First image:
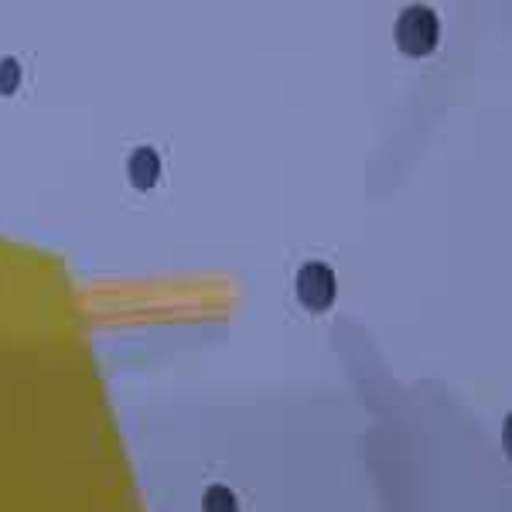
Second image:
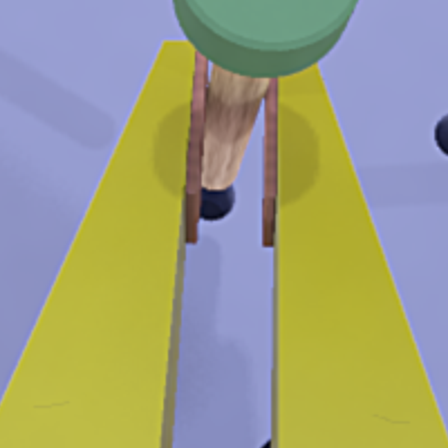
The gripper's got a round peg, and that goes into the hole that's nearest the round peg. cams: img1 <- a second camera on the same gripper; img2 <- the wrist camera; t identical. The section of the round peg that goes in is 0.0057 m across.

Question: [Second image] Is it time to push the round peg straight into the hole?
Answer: Yes. It's lined up and straight, so guide it straight in.
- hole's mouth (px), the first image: (314, 287)
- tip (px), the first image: (221, 296)
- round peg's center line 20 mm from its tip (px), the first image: (101, 304)
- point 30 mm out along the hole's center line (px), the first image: (156, 298)
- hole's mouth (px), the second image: (210, 196)
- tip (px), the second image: (215, 167)
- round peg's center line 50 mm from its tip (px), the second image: (248, 43)
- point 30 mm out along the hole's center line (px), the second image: (225, 145)
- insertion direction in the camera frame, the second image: [-0.05, 0.33, 0.94]
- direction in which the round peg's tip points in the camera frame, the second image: [-0.05, 0.33, 0.94]
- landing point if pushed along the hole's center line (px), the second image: (207, 196)
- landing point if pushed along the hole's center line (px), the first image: (313, 289)
